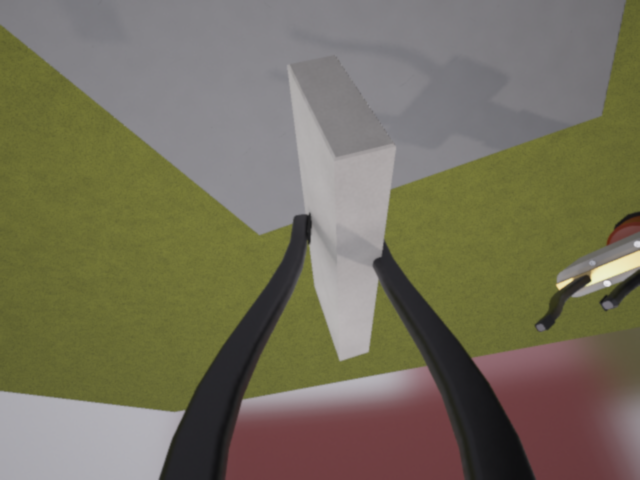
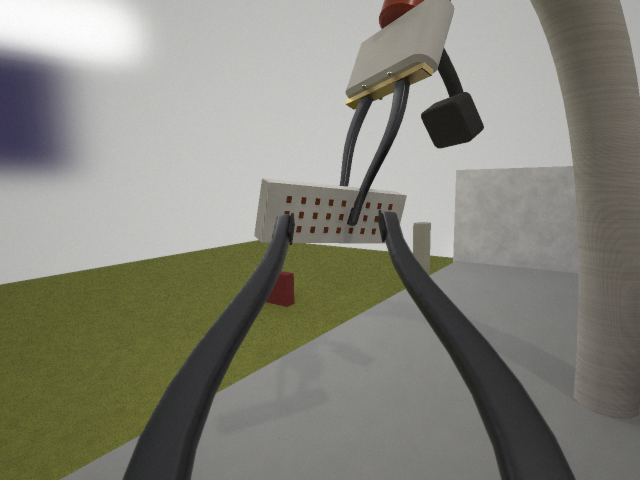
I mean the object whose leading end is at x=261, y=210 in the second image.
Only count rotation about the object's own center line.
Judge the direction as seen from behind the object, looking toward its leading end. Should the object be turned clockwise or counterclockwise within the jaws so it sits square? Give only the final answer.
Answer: Clockwise
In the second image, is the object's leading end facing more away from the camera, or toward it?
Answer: Toward
